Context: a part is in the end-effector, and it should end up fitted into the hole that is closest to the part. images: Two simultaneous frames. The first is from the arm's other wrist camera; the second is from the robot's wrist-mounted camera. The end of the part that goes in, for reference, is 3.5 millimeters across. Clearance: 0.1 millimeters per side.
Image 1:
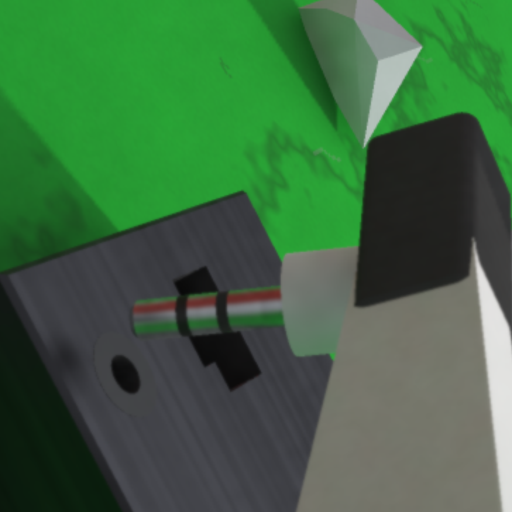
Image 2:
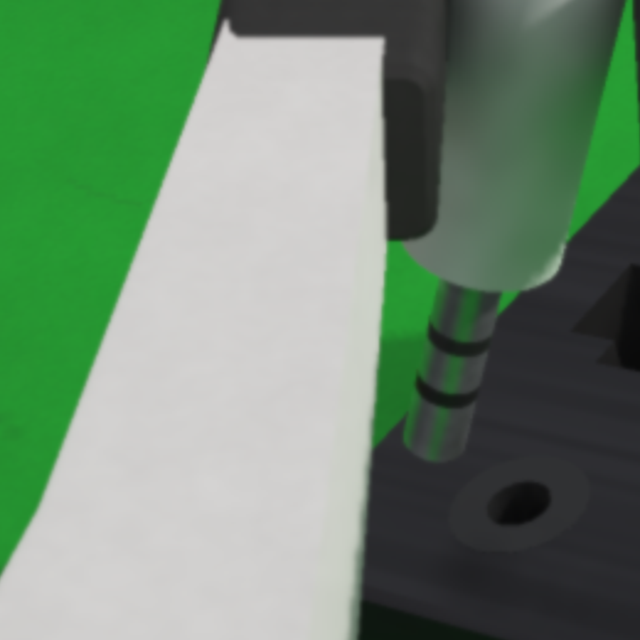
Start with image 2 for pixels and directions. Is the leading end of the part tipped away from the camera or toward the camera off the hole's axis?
Away
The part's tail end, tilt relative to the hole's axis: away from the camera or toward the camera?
Toward
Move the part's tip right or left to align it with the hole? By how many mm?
4 mm right
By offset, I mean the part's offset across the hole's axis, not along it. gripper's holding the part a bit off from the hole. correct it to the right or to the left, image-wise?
to the right
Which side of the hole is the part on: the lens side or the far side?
the far side
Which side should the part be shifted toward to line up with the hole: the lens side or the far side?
the lens side
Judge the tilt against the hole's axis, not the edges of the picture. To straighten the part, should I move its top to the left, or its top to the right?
Top to the left
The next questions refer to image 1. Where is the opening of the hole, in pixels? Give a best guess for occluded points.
(125, 374)
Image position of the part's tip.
(133, 321)
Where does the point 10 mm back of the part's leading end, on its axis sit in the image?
(247, 309)
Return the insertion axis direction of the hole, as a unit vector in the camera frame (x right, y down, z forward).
[-0.84, 0.40, 0.36]
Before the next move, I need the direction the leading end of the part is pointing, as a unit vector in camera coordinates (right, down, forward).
[-0.99, 0.10, 0.09]
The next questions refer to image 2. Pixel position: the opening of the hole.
(519, 504)
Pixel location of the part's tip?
(432, 448)
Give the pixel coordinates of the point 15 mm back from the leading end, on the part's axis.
(484, 227)
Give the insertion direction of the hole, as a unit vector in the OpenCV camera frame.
[0.23, 0.87, 0.43]
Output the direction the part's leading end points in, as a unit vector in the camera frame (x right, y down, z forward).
[-0.20, 0.88, 0.44]
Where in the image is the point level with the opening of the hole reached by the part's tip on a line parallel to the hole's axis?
(451, 508)
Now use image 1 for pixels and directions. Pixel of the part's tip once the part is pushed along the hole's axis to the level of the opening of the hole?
(96, 340)
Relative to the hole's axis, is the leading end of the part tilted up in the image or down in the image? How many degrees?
21° up
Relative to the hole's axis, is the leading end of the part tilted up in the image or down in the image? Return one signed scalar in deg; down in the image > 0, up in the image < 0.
-21
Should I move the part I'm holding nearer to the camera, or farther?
I should move it farther.
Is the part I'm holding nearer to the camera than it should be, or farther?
It's nearer than it should be.
